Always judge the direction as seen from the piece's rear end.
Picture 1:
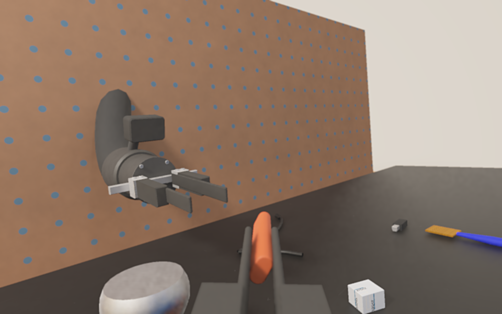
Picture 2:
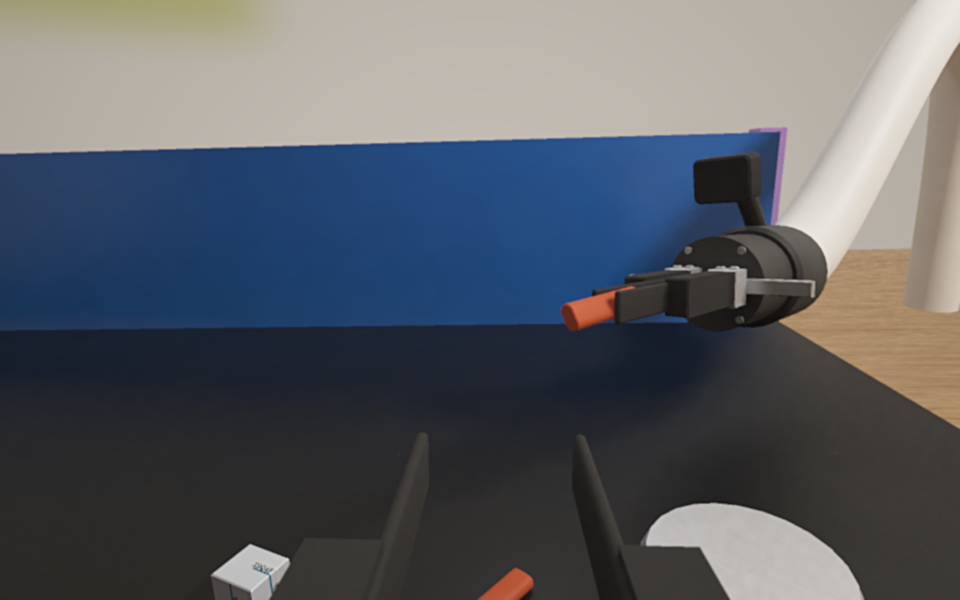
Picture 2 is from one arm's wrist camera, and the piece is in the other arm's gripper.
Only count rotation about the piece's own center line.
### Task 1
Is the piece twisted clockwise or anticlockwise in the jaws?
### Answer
clockwise
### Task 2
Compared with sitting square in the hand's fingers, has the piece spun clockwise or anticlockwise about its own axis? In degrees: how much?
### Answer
clockwise, 27°
